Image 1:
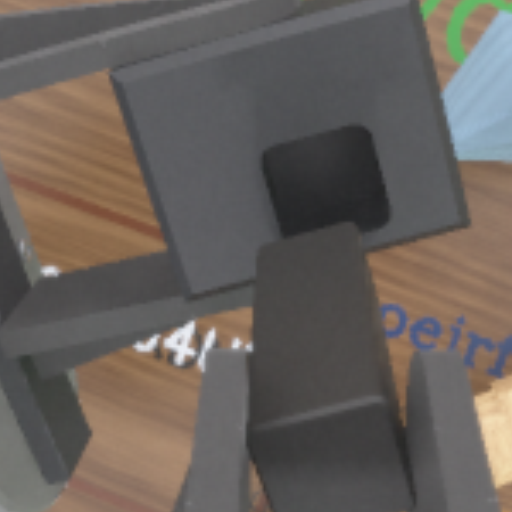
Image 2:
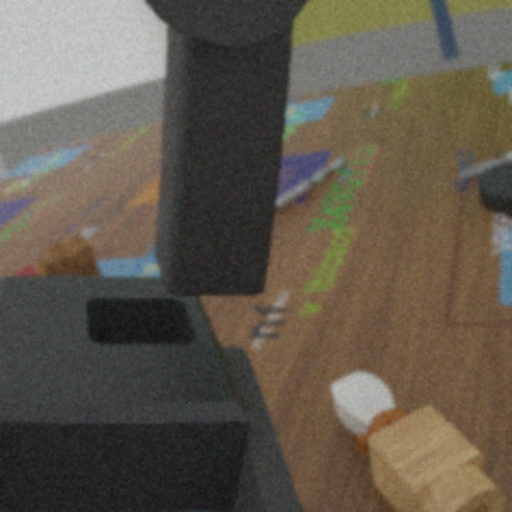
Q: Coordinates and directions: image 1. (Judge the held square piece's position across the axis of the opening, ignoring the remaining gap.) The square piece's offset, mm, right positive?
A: -3.5 mm
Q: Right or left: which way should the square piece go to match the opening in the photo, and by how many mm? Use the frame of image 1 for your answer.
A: Right, 3.5 mm
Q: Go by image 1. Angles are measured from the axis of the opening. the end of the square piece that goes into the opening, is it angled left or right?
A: right
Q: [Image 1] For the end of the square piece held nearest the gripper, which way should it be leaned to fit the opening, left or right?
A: right
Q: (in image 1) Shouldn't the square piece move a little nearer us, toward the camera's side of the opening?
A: Yes
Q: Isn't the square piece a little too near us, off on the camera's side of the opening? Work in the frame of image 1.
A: No
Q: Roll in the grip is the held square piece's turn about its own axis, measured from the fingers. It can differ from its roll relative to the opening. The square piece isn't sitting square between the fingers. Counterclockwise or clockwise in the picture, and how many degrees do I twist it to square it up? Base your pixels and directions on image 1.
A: Clockwise, 17°
